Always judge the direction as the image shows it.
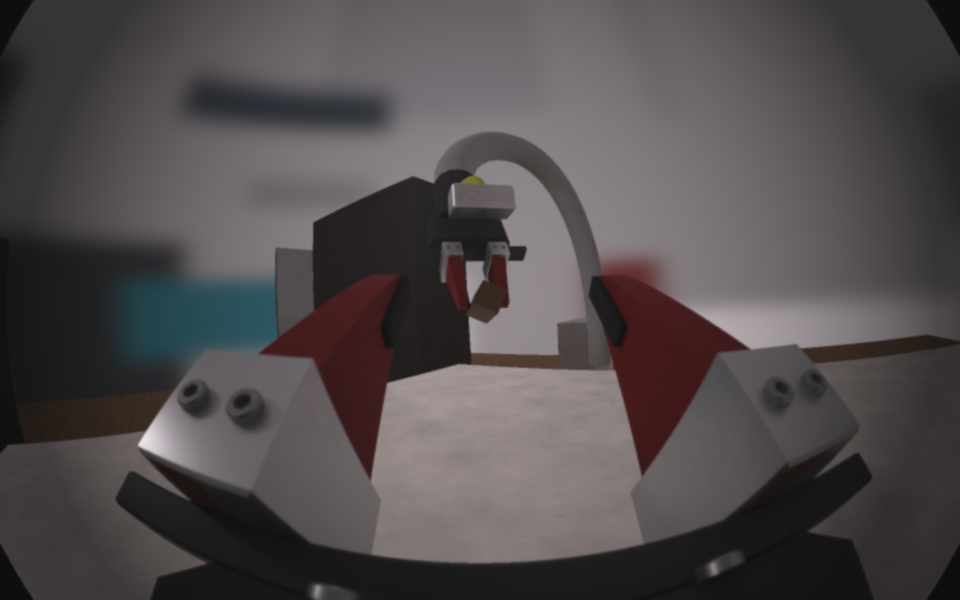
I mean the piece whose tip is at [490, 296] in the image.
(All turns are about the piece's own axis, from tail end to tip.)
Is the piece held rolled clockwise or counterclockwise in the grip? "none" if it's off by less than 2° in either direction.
Clockwise
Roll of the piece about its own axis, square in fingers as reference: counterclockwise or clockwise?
Clockwise
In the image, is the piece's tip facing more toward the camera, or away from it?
Toward
